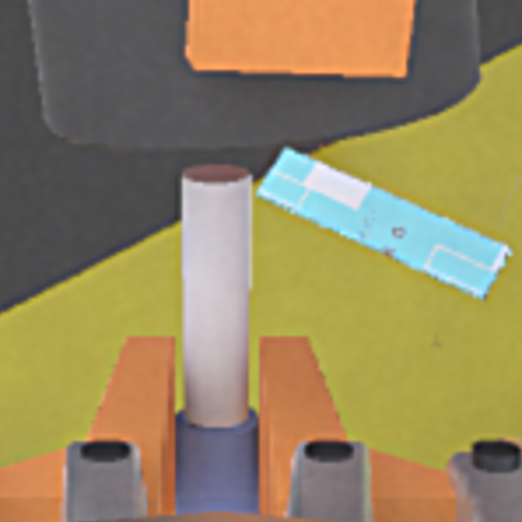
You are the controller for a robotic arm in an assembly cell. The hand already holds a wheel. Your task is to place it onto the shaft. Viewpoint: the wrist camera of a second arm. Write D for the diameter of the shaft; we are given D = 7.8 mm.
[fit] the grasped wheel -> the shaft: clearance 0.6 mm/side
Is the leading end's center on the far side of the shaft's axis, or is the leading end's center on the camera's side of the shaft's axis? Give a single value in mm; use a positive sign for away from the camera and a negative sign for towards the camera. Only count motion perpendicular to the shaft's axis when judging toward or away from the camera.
-4
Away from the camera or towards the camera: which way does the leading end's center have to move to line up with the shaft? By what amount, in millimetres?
4 mm away
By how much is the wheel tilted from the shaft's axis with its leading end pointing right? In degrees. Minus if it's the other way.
6
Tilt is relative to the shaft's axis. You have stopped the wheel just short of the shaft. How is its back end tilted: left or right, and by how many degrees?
Left, 6°
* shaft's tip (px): (215, 173)
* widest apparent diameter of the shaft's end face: 68 px
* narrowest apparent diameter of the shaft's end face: 19 px
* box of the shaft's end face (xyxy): [182, 164, 249, 183]
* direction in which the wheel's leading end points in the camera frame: [0.10, 0.96, 0.24]
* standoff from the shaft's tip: 10 mm
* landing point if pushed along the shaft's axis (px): (261, 184)
